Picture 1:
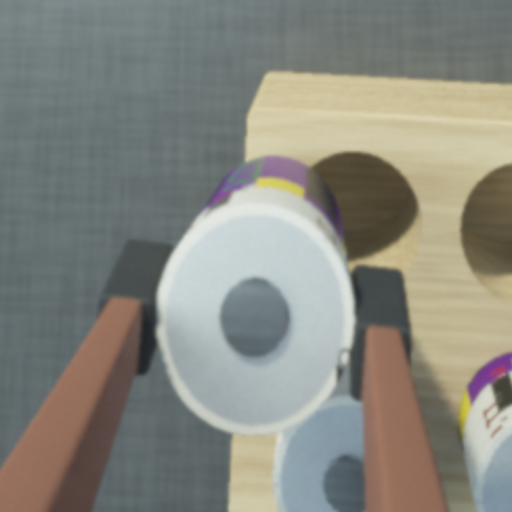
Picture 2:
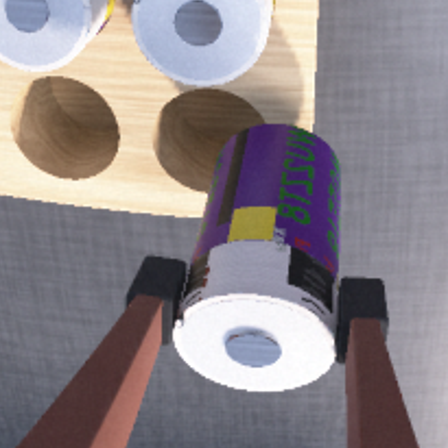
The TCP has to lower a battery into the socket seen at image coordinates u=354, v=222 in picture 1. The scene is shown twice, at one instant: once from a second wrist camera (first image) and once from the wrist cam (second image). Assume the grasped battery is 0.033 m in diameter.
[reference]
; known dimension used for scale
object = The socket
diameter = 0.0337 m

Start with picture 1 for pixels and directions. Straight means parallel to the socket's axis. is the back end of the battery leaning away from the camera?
no

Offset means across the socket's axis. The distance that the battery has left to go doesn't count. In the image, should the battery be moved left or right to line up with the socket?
Right

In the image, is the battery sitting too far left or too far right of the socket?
Left
